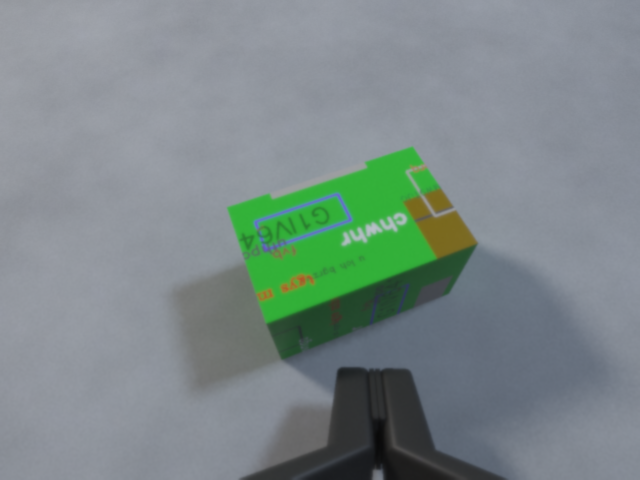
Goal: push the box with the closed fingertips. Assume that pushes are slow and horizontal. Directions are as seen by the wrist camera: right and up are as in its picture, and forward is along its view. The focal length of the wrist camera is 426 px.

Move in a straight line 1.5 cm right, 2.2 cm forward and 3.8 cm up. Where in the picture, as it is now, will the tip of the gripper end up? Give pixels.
(408, 255)

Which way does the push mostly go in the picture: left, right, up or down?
up

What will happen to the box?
It slides, and turns counterclockwise by about 30° (seen from above).
